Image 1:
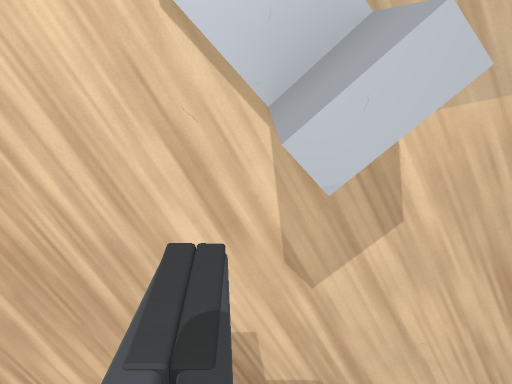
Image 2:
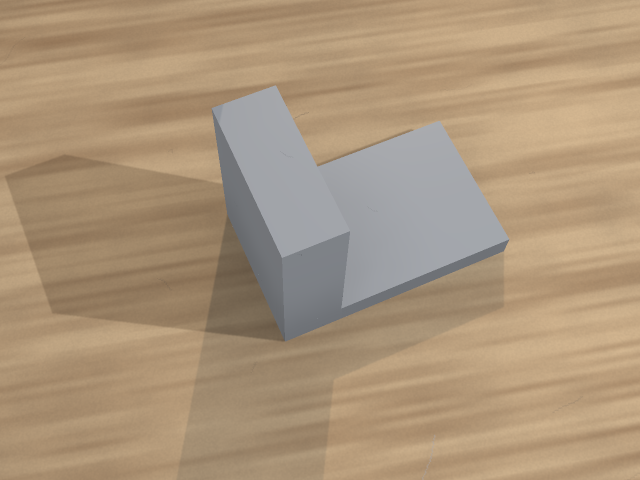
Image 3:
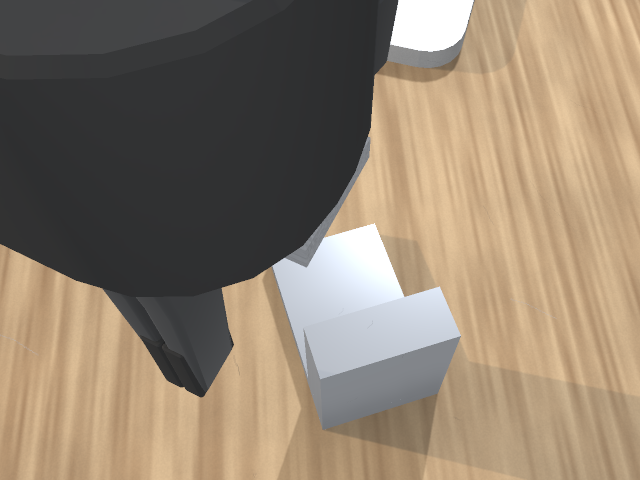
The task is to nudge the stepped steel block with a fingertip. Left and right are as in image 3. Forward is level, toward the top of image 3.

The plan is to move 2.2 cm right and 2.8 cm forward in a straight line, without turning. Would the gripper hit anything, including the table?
No
